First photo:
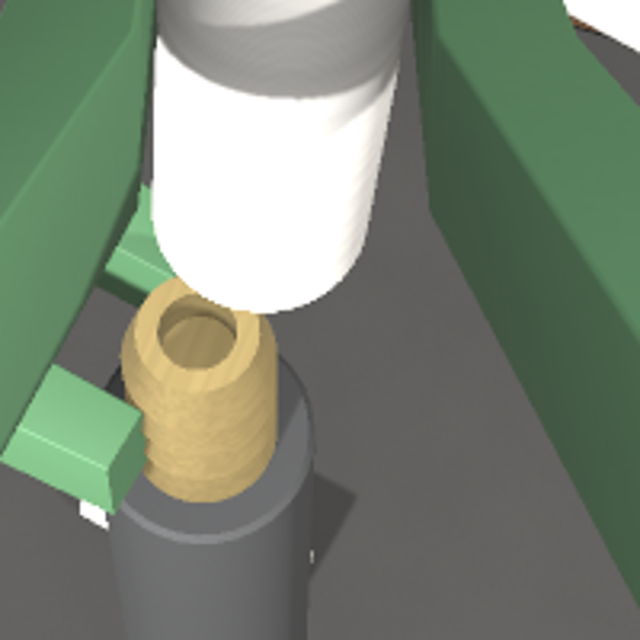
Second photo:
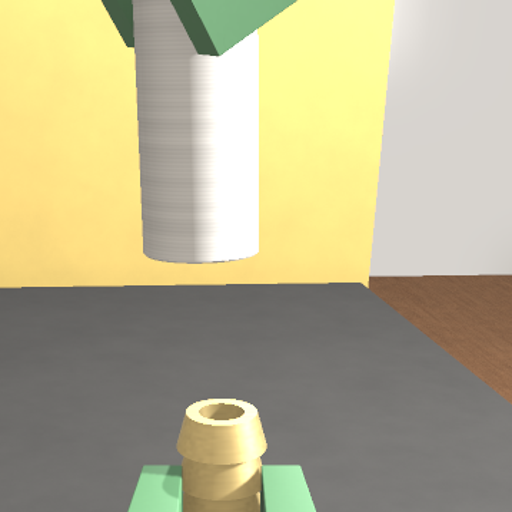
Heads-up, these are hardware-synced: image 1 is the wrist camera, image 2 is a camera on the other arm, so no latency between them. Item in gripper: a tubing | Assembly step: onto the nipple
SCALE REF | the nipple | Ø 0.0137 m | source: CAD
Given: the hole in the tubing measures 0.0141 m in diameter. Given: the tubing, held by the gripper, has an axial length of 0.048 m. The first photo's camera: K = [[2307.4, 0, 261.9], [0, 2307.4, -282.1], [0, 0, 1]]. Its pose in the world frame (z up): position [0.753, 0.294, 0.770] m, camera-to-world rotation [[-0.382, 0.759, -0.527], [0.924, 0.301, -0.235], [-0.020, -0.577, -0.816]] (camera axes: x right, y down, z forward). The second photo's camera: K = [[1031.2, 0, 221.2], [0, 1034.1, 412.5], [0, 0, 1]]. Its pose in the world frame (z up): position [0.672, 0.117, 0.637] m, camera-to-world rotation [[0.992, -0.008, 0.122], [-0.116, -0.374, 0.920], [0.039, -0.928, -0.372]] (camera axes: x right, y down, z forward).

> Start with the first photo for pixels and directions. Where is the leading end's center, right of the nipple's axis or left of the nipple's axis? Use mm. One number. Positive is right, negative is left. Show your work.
Leading end at x=260, y=210, nipple at x=197, y=331
Gap along the axis ≈ 22.8 mm
Pushed straight on, it lands at x=261, y=327
Its miss has a component of 64.1 px right
Scale that way ≈ 11.76 px/mm
Offset = 64.1 / 11.76 = 5.5 mm
Answer: 5.5
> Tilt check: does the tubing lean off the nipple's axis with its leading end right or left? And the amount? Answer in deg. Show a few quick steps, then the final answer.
Leading end at x=260, y=210
30 mm back along its center line: x=280, y=17
If it were straight, that would be at x=258, y=15
The difference has a component of 21.8 px right
At about 14.96 px/mm, that's 21.8 / 14.96 = 1.5 mm
Its back end leans asin(1.5 / 30) = 3° that way, so its leading end points left
Answer: Left, 3 degrees
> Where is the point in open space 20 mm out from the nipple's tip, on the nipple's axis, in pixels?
x=190, y=230
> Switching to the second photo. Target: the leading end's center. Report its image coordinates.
x=201, y=252
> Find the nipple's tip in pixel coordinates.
x=221, y=411
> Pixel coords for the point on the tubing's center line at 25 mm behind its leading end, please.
x=196, y=70
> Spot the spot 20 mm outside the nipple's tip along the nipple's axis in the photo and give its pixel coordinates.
x=221, y=280
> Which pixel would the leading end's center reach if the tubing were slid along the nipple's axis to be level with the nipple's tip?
x=202, y=400
